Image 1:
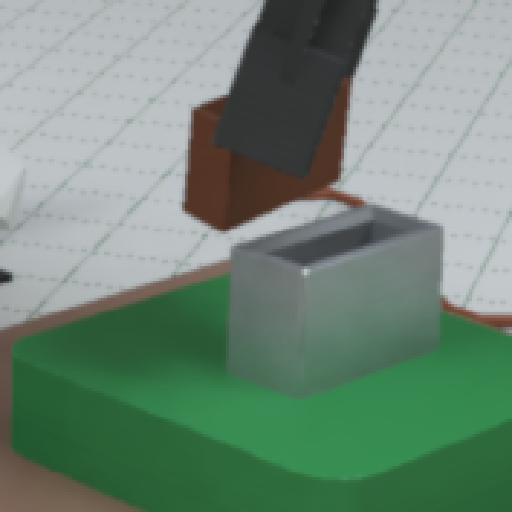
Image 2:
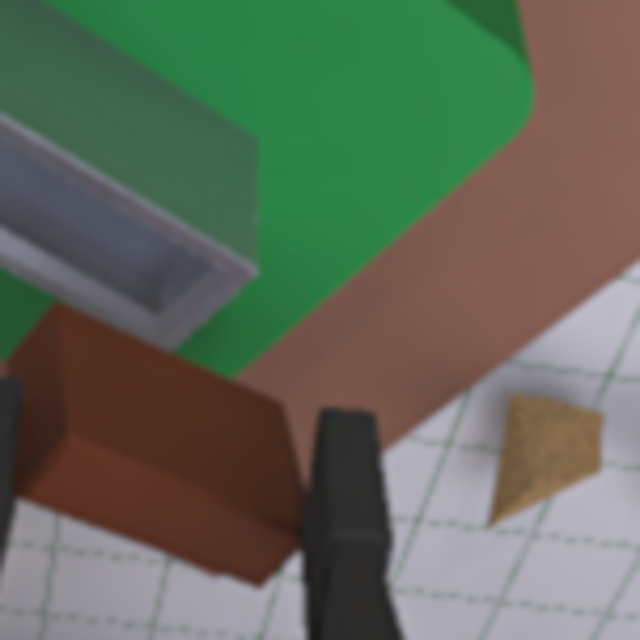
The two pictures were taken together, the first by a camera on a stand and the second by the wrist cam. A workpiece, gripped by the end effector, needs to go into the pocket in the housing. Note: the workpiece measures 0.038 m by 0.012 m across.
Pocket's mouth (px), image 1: [338, 235]
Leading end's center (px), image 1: [262, 199]
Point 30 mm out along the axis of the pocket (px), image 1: [344, 104]
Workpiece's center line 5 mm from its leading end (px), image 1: [264, 179]
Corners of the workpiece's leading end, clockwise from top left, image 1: [188, 215], [299, 166], [334, 184], [223, 233]
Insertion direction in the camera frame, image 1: [-0.01, 0.98, 0.21]
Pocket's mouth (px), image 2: [69, 235]
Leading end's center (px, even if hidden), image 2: [148, 378]
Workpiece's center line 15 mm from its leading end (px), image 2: [160, 456]
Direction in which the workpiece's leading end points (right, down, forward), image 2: [-0.16, -0.61, 0.78]
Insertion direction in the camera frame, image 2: [0.02, -0.67, 0.75]
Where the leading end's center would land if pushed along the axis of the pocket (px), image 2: [153, 323]
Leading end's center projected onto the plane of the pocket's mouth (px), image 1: [260, 246]
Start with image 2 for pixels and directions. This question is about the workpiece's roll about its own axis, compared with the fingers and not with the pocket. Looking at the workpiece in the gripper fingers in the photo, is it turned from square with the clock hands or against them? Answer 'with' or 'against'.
with
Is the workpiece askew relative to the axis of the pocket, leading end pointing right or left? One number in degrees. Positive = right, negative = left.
-9.7
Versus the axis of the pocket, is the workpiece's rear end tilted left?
No
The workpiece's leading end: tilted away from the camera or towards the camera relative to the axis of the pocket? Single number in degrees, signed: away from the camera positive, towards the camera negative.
5.4
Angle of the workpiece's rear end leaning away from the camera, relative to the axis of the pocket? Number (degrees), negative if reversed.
-5.4
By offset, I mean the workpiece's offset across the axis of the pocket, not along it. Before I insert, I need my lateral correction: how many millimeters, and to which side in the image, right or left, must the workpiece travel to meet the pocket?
13.0 mm, left
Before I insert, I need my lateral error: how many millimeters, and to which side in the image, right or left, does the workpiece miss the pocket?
13.0 mm, right
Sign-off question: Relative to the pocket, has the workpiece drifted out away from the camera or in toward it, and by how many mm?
Out away from the camera, 14.7 mm
